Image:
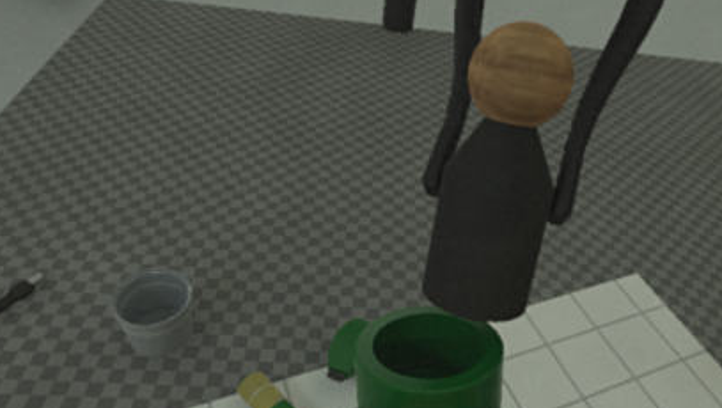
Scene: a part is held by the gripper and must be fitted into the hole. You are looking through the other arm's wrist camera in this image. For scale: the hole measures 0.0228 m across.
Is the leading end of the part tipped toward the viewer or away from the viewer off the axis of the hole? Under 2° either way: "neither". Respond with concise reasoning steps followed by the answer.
If it were straight, the part would be seen about 60° from end-on
It's seen about 67° from end-on
Its tail end leans 67 - 60 = 7° away from the viewer, so its leading end points toward the viewer
=> toward
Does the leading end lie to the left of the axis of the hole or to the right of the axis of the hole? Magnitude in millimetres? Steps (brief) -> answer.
Leading end at (473, 298), hole at (429, 343)
Gap along the axis ≈ 7.2 mm
Pushed straight in, it lands at (472, 328)
Its miss has a component of 42.8 px to the right
Scale that way ≈ 4.91 px/mm
Offset = 42.8 / 4.91 = 8.7 mm
=> 8.7 mm right
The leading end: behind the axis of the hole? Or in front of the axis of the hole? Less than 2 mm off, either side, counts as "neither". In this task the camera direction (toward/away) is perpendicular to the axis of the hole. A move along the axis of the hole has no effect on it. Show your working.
Leading end at (473, 298), hole at (429, 343)
Gap along the axis ≈ 7.2 mm
Pushed straight in, it lands at (472, 328)
Its miss has a component of 15.8 px away from the viewer
Scale that way ≈ 2.76 px/mm
Offset = 15.8 / 2.76 = 5.7 mm
=> behind
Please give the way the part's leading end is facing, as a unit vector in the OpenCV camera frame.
[-0.17, 0.95, 0.26]
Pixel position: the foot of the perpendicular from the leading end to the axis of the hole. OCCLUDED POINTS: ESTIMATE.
(429, 311)
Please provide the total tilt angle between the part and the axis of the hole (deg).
11
